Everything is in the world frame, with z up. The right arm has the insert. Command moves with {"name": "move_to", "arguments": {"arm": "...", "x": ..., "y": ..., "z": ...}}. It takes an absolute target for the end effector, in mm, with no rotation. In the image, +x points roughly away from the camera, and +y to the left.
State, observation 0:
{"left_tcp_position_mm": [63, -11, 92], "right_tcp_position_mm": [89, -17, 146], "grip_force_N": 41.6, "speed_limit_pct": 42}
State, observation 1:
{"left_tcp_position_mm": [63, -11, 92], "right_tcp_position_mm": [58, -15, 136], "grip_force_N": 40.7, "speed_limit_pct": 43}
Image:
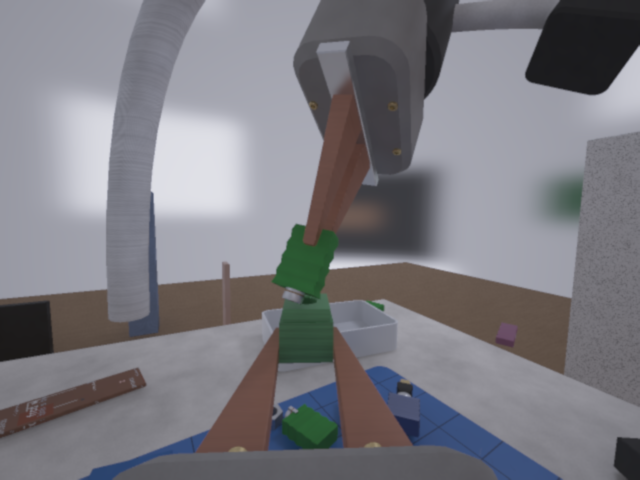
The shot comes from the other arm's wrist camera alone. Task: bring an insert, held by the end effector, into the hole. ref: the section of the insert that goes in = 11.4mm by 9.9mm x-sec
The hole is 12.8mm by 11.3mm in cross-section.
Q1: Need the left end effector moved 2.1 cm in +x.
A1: {"name": "move_to", "arguments": {"arm": "left", "x": 84, "y": -11, "z": 92}}
